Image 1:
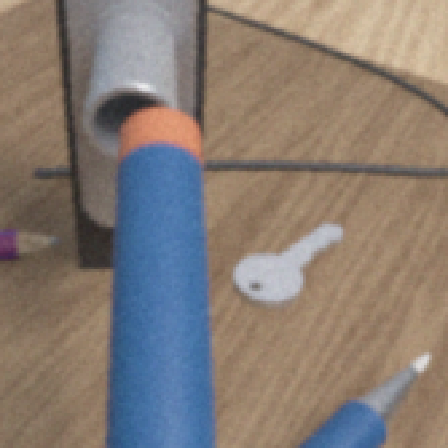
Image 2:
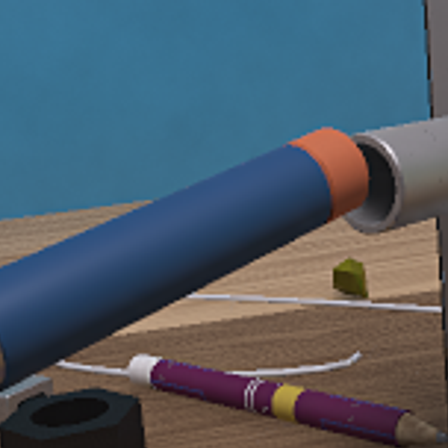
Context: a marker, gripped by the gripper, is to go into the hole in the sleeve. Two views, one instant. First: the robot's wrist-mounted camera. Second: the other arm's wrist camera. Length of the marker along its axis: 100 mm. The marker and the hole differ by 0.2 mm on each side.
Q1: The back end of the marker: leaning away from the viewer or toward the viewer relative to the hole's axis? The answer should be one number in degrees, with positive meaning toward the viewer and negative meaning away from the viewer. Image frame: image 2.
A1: -2

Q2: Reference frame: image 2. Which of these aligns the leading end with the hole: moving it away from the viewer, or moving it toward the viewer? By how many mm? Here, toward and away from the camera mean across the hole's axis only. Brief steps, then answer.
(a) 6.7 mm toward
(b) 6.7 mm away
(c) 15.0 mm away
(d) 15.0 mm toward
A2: Image 2: leading end at (339, 168), hole at (364, 184)
Image 1: leading end at (159, 135), hole at (130, 125)
Let g be the gap along the axis, d the offset away from image 2's camera, and s the offset downward in image 2
s ≈ -3.7 mm
In image 2 it looks 3.3 mm out along the axis: 0.7 g + 0.72 d + 0.01 s = 3.3
In image 1 it looks 5.4 mm across the axis (right is positive): -0.96 d + 0.27 s = 5.4
Solving: g = 11.6 mm, d = -6.7 mm
Answer: b

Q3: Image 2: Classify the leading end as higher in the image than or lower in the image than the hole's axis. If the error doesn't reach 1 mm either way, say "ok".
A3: higher

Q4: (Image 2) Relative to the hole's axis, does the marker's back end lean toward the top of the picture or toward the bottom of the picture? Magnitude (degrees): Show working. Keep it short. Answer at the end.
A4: Leading end at (339, 168)
50 mm back along its center line: (96, 283)
If it were straight, that would be at (83, 224)
The difference has a component of 60.6 px toward the bottom of the picture
At about 7.32 px/mm, that's 60.6 / 7.32 = 8.3 mm
Its back end leans asin(8.3 / 50) = 10° that way, so its leading end points toward the top of the picture
Answer: down, 10°

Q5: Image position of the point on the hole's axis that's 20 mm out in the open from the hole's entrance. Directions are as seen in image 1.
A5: (126, 184)

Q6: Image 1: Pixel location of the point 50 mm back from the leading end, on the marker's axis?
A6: (160, 380)

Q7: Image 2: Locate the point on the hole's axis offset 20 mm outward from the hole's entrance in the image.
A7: (282, 204)

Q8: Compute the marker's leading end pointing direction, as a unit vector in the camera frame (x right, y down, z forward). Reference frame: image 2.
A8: [0.71, -0.38, 0.59]

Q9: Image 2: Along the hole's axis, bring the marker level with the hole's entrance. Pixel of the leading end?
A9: (386, 158)

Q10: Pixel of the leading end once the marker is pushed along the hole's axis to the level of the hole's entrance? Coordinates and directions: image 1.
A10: (160, 103)
